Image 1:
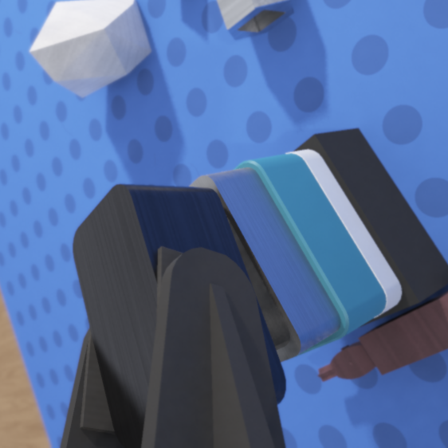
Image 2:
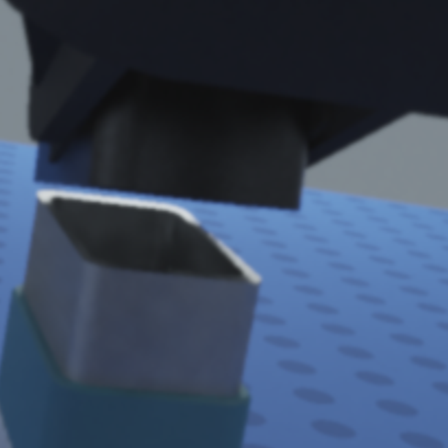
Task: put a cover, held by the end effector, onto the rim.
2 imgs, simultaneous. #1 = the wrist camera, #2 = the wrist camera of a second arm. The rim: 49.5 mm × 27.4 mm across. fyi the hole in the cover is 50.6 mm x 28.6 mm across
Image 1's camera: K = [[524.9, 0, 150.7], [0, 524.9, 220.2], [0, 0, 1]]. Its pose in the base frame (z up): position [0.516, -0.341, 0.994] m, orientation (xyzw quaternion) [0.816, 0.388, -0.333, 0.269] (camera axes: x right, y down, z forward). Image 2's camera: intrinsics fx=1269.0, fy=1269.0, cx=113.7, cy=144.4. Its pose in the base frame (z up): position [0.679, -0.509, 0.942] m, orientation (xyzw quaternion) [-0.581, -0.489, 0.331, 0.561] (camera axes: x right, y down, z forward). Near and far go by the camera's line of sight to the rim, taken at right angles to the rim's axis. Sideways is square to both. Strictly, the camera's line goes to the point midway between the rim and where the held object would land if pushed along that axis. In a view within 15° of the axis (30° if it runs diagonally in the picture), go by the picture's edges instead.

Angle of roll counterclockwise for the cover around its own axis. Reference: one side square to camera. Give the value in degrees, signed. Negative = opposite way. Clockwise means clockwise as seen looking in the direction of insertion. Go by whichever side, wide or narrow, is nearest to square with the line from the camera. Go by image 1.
16
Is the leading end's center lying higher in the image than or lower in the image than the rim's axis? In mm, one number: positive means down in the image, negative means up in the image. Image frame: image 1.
5
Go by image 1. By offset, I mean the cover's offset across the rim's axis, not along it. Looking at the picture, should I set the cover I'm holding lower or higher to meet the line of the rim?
higher
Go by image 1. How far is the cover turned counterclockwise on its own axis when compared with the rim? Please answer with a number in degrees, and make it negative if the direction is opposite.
0
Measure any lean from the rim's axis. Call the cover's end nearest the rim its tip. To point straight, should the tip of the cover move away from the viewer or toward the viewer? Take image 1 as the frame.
away
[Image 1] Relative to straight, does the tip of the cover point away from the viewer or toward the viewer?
toward
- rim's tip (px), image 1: (220, 278)
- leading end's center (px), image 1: (210, 304)
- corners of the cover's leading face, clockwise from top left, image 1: (149, 235), (213, 177), (295, 399), (207, 428)
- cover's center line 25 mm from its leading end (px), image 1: (123, 314)
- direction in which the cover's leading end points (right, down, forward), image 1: [0.82, -0.01, 0.57]
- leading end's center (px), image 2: (154, 196)
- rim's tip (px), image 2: (139, 232)
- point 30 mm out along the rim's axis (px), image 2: (171, 49)
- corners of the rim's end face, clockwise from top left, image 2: (34, 189), (180, 206), (269, 285), (87, 265)
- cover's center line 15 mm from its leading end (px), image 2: (165, 101)
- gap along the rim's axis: 7 mm
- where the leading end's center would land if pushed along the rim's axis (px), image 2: (146, 240)
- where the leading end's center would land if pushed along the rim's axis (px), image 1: (229, 296)
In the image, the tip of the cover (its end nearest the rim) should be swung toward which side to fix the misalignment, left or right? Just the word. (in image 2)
left
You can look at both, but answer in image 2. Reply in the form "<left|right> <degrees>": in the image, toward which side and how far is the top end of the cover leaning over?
left 3
